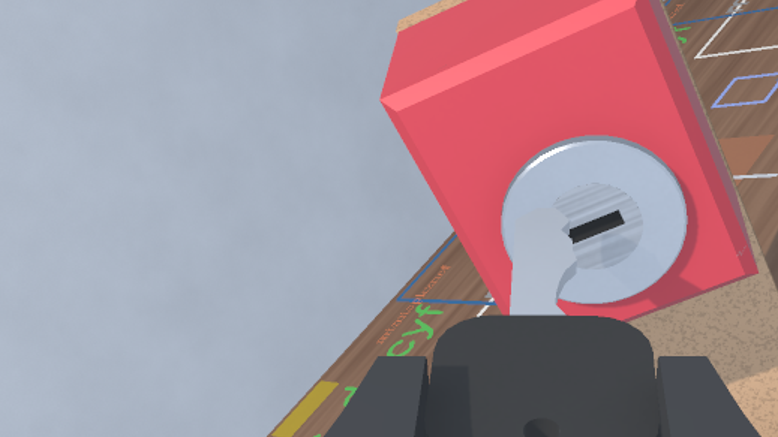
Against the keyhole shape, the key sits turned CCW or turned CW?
CW

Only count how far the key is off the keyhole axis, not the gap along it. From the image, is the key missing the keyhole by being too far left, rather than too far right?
Yes

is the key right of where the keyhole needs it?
no

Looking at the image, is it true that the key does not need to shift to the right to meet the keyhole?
No

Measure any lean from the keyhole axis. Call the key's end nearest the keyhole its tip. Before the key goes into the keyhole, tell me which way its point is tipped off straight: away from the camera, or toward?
Toward

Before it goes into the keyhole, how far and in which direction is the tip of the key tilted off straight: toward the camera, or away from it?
3.7° toward the camera

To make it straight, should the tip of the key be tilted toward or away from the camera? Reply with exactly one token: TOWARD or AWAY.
AWAY

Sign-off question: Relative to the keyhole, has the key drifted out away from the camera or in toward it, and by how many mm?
In toward the camera, 7.2 mm

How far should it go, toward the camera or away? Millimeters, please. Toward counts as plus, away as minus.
-7.2 mm

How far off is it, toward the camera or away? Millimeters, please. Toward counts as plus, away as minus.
+7.2 mm
